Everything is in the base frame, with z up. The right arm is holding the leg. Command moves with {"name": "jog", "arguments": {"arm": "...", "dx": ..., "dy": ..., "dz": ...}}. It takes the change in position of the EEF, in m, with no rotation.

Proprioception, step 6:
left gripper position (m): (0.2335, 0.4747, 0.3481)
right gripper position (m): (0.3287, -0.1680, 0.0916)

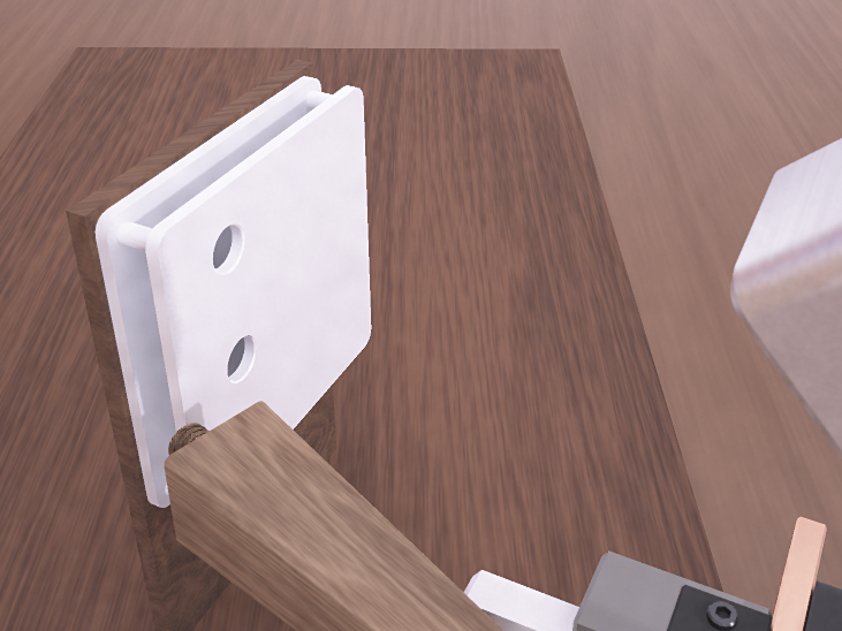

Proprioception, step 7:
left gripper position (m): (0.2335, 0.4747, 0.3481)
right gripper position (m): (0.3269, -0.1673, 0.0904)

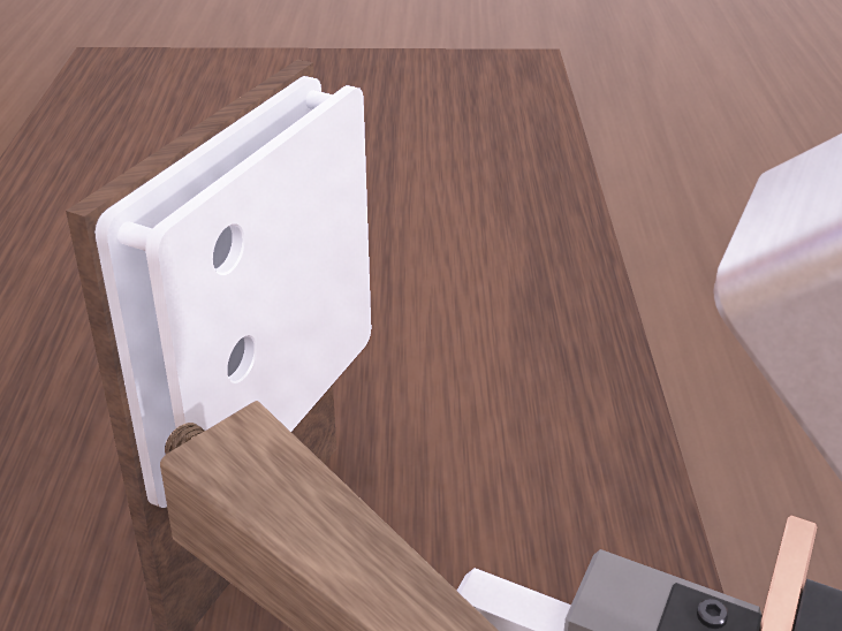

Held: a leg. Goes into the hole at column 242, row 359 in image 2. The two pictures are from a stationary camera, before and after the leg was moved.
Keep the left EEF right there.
{"name": "jog", "arguments": {"arm": "left", "dx": 0.0000, "dy": 0.0000, "dz": 0.0000}}
